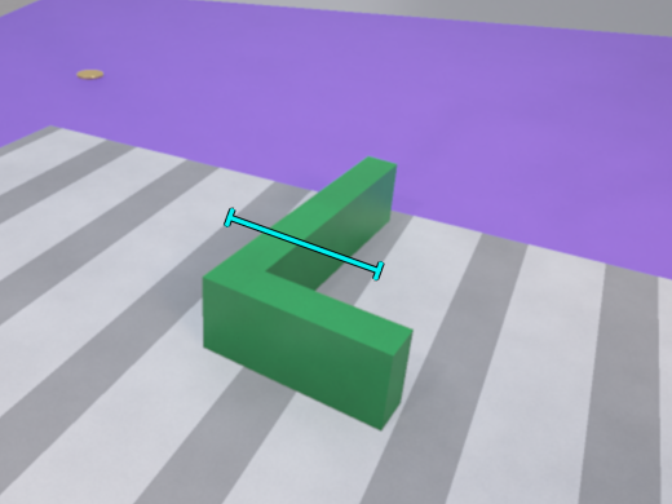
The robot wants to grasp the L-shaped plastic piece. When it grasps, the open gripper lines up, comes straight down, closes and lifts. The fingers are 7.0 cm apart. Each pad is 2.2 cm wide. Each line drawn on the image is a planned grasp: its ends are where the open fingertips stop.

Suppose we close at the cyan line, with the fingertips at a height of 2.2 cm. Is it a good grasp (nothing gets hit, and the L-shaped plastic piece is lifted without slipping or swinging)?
Yes
